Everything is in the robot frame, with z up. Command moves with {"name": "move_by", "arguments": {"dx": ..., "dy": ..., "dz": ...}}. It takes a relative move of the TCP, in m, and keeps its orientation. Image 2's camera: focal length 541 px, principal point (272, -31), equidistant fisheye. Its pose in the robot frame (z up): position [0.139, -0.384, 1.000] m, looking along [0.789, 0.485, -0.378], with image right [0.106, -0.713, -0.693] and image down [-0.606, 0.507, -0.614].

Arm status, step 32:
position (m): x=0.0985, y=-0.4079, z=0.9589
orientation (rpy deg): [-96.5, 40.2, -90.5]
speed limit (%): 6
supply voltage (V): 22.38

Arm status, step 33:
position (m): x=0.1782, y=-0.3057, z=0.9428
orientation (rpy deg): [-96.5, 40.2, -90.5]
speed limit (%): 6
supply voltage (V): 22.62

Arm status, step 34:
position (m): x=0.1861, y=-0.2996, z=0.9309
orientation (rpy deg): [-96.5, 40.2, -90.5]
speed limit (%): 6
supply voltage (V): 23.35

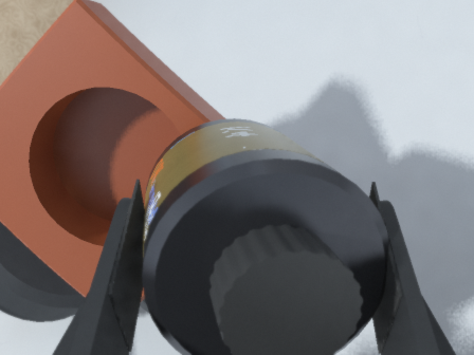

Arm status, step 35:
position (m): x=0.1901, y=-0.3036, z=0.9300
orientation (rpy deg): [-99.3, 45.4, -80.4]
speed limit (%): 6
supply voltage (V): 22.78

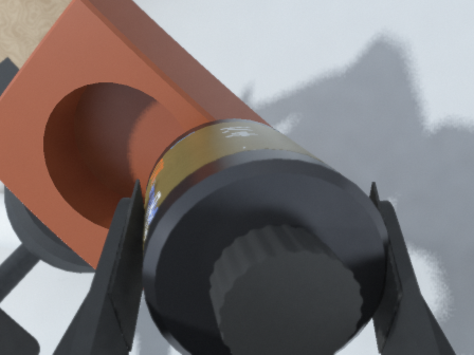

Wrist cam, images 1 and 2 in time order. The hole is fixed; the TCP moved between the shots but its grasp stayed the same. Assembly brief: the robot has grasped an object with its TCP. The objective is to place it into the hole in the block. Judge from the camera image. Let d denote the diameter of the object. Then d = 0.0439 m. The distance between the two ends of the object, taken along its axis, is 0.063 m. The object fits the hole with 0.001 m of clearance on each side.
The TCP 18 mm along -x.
{"name": "move_by", "arguments": {"dx": -0.0180, "dy": 0.0000, "dz": 0.0000}}
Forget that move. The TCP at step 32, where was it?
x=0.0985, y=-0.4079, z=0.9589
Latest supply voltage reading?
22.78 V
